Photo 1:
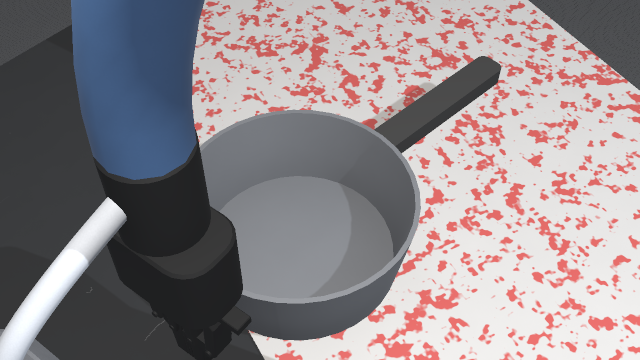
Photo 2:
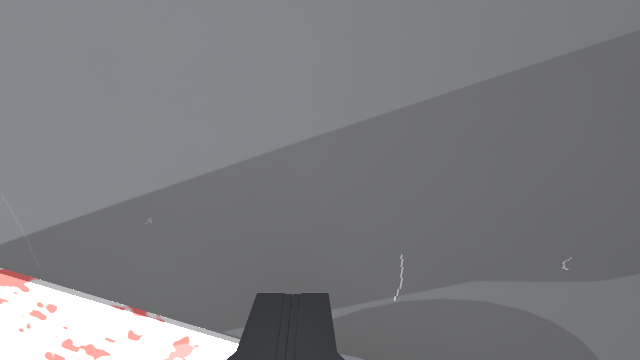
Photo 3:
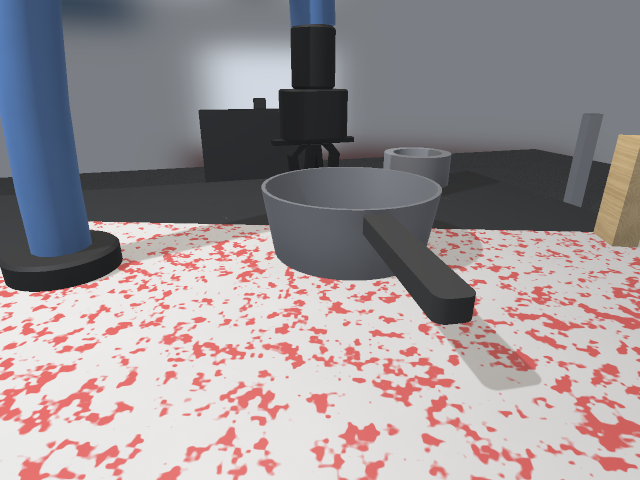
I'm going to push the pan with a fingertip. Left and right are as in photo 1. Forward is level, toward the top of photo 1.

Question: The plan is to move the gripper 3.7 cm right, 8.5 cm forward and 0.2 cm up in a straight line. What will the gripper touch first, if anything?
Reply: The pan
